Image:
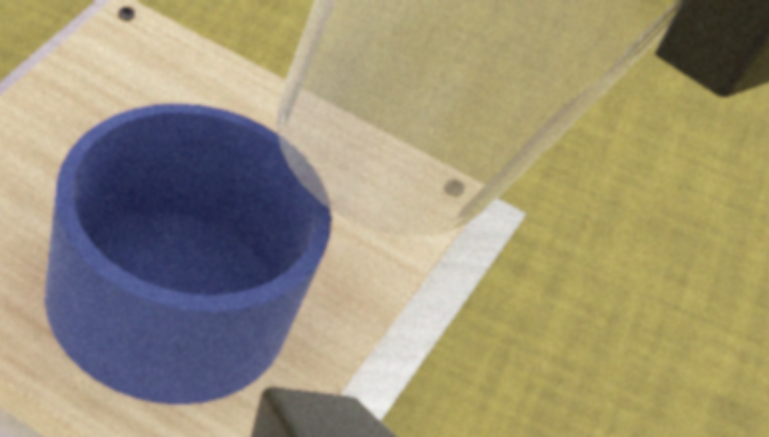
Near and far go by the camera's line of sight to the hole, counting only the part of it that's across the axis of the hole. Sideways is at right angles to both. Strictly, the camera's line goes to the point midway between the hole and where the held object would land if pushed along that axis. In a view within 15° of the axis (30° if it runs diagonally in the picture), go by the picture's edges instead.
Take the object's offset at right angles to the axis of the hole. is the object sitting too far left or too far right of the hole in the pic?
too far right
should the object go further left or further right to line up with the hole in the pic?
further left
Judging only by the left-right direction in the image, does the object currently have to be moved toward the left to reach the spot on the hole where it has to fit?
Yes
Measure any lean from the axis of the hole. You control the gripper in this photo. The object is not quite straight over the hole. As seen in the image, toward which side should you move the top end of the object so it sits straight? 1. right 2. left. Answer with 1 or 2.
2
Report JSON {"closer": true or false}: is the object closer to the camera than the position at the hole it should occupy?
{"closer": false}
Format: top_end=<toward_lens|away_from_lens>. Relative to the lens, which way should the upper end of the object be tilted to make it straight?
top_end=away_from_lens
